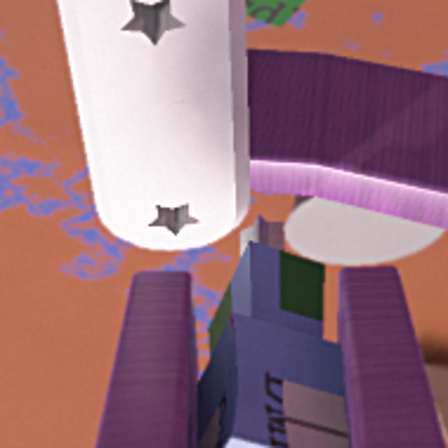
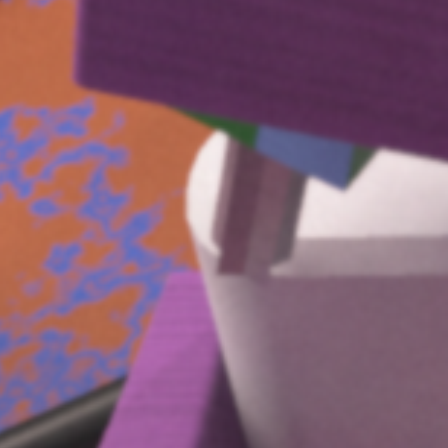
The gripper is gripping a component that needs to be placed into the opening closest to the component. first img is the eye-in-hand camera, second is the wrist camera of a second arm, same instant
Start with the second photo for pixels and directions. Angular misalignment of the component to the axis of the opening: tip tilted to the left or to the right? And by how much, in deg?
Left, 17 degrees
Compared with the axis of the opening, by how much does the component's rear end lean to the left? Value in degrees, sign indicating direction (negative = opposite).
-17
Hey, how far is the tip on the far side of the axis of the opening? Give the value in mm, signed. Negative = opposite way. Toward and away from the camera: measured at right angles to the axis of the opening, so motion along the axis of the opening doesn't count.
-10
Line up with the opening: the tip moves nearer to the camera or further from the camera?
Further
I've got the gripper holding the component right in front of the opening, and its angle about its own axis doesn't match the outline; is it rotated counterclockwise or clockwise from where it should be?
It's rotated 22° clockwise from where it should be.
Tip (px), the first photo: [263, 231]
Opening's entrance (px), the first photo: [173, 218]
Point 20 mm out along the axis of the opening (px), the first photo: [181, 351]
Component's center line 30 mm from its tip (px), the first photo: [267, 390]
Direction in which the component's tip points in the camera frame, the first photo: [-0.01, -0.65, 0.76]
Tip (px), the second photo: [247, 259]
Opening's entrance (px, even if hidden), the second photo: [296, 160]
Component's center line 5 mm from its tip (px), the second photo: [258, 205]
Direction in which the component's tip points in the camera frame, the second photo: [-0.27, 0.68, 0.68]
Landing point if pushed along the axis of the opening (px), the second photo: [251, 273]
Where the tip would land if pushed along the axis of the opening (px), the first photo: [262, 222]
